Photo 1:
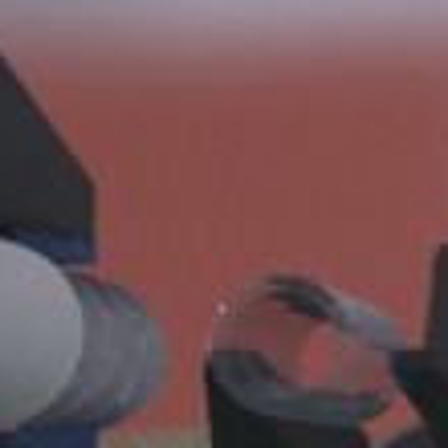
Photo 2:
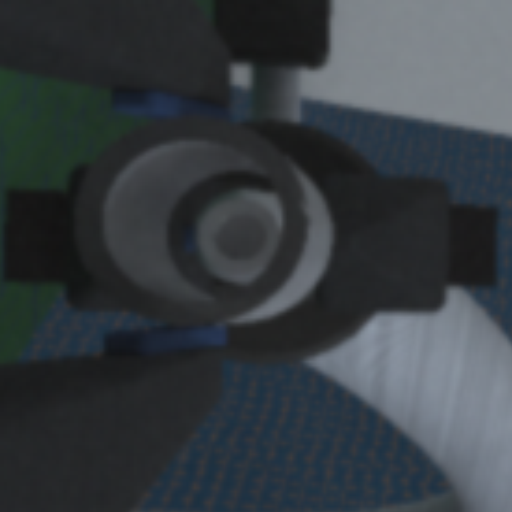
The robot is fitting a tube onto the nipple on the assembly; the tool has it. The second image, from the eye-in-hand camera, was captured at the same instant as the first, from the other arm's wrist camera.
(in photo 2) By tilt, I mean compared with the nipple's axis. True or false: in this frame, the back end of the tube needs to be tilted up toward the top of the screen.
False
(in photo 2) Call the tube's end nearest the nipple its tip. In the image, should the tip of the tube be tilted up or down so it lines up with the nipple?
up
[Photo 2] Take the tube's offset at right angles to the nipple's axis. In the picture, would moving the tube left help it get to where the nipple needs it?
Yes
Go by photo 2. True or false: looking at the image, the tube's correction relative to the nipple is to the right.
False
